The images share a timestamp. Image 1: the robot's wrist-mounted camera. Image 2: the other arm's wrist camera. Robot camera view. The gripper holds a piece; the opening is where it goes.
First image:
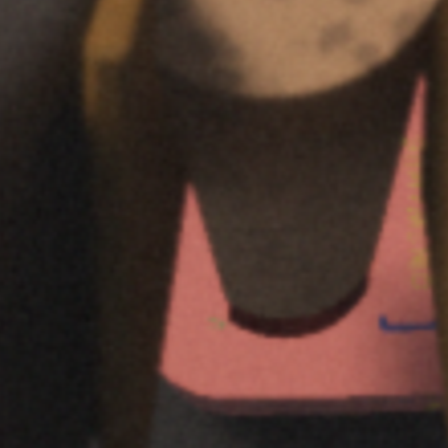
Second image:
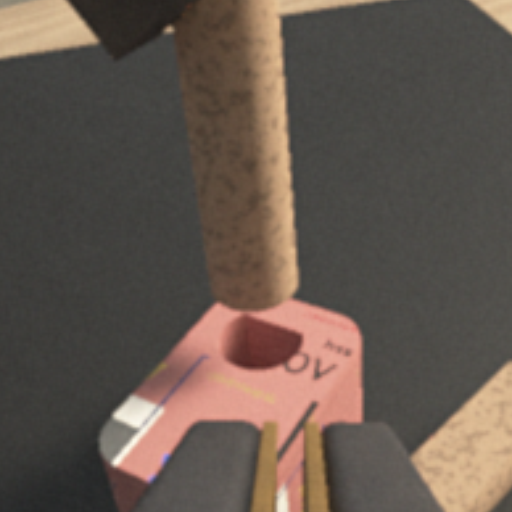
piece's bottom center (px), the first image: [282, 224]
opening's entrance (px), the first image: [283, 249]
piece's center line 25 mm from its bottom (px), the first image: [280, 168]
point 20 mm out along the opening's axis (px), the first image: [285, 213]
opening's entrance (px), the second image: [260, 339]
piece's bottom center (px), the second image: [254, 283]
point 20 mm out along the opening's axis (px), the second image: [251, 264]
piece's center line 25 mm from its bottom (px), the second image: [242, 177]
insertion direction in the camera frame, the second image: [0.06, 0.82, 0.58]
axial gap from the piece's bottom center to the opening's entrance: 14.9 mm
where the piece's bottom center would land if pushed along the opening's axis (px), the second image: [260, 338]
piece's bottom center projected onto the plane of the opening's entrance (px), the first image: [282, 250]
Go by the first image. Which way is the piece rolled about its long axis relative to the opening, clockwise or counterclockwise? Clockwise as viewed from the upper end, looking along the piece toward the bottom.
clockwise
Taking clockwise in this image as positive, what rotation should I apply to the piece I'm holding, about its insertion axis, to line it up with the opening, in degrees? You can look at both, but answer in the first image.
-2°
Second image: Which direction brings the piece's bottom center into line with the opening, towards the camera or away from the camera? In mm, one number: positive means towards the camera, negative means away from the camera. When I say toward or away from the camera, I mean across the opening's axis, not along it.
+0.2
